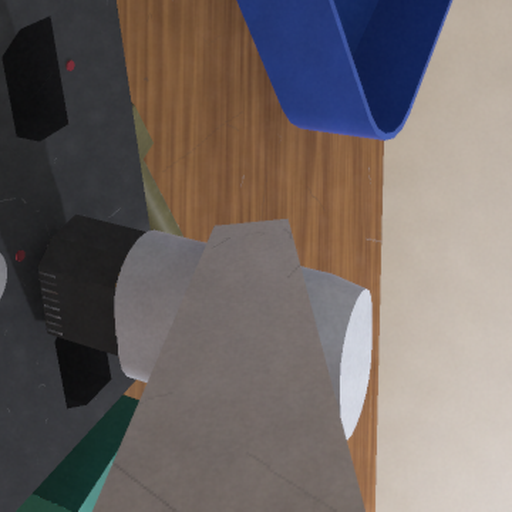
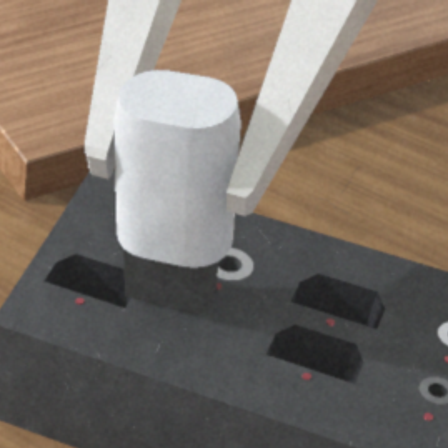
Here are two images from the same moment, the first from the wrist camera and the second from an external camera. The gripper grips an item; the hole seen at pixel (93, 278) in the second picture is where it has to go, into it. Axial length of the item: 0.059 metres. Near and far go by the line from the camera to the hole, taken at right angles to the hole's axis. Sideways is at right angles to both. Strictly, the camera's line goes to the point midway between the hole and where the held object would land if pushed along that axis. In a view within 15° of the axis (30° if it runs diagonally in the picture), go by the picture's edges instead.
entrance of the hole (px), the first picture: (83, 354)
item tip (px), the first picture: (61, 279)
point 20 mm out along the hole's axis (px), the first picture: (163, 380)
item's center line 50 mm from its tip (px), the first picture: (304, 349)
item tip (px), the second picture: (173, 288)
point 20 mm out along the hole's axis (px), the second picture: (100, 218)
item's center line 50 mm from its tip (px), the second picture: (176, 132)
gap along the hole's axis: 1.7 mm
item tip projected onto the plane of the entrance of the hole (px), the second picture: (172, 293)
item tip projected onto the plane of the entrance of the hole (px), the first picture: (55, 277)

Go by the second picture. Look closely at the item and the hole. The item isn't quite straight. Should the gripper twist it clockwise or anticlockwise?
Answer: clockwise

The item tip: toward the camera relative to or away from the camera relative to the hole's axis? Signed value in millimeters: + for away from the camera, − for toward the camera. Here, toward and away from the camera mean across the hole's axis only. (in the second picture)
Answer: -1.7

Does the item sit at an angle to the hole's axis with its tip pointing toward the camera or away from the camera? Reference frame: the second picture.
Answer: away

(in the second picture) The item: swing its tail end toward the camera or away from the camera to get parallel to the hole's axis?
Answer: away

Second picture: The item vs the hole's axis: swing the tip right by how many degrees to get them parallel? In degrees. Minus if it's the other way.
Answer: -6

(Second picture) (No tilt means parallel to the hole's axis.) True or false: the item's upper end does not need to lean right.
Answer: false
